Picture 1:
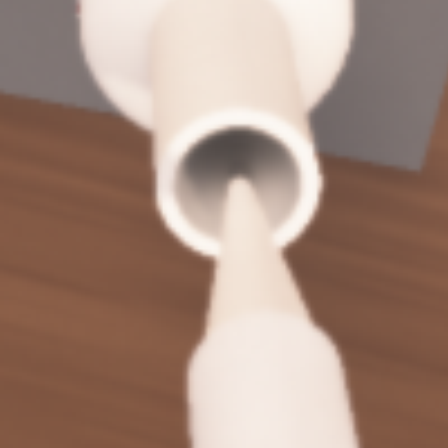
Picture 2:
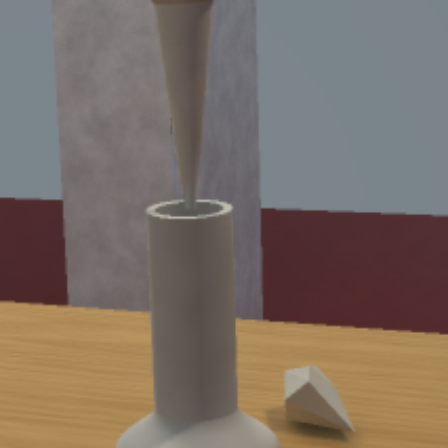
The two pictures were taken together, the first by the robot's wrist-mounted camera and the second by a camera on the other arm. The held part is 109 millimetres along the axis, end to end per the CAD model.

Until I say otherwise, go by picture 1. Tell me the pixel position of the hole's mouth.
(238, 185)
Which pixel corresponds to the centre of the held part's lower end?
(240, 187)
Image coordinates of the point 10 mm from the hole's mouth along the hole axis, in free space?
(243, 230)
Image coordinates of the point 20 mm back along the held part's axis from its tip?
(252, 282)
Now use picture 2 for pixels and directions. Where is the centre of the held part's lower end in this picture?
(190, 208)
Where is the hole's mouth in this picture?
(189, 209)
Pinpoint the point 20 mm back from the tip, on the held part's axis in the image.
(186, 96)
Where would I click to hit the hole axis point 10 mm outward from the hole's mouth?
(187, 153)
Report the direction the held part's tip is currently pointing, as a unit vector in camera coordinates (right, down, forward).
[0.06, 0.97, 0.25]
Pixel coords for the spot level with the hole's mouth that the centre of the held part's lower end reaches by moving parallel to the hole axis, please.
(190, 209)
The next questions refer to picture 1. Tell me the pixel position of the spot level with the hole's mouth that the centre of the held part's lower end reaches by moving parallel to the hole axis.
(239, 187)
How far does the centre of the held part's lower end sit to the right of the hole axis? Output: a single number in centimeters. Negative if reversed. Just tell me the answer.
0.02
